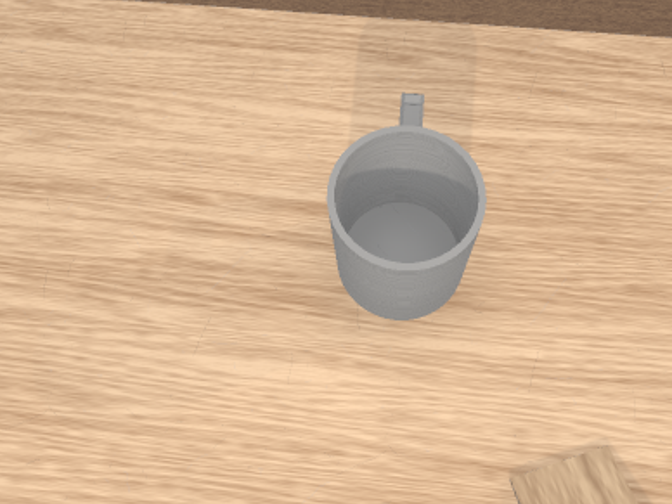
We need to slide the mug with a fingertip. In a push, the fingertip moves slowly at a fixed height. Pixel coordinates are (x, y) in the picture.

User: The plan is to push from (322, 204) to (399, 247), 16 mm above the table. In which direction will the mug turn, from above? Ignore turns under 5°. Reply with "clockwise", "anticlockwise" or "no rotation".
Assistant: anticlockwise
